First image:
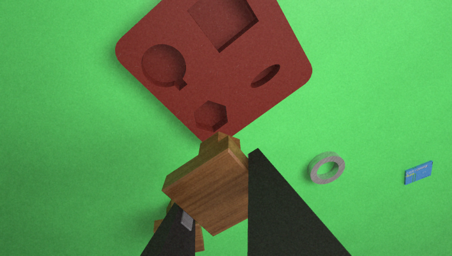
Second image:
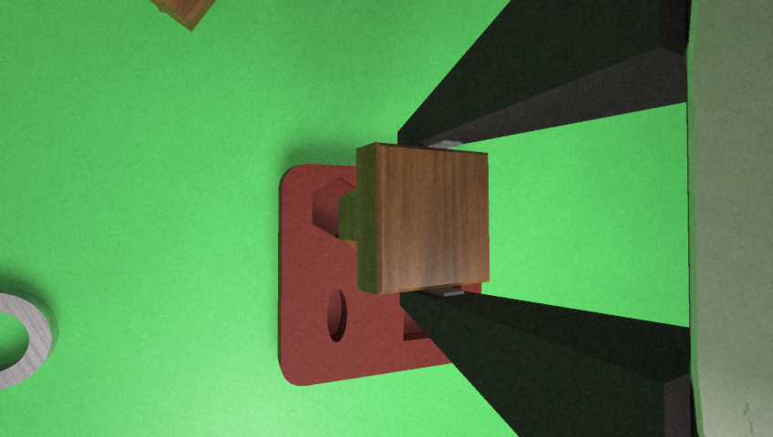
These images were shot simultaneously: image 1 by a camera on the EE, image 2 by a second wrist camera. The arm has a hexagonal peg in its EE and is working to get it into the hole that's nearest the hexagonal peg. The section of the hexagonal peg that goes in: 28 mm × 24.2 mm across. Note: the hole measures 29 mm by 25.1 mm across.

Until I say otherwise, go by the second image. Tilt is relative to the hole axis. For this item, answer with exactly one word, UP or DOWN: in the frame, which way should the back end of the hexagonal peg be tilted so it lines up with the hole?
DOWN

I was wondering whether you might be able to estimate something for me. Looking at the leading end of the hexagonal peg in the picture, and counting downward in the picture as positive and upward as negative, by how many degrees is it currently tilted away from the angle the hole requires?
+7°

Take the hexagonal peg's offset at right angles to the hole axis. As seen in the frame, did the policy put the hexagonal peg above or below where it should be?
Below

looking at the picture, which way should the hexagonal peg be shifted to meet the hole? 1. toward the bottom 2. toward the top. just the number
2

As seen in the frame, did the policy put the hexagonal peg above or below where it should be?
Below

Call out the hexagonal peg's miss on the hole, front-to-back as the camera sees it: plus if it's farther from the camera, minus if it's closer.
-0.9 mm

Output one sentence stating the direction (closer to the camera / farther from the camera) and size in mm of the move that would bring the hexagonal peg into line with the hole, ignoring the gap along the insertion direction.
Move it 0.9 mm farther from the camera.

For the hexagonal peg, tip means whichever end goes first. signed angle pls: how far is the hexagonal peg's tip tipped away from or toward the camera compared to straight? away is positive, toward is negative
-7°

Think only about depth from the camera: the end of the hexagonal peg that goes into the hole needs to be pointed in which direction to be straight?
Away from the camera

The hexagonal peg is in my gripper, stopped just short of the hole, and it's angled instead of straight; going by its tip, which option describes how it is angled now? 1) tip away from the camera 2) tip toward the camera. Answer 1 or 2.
2
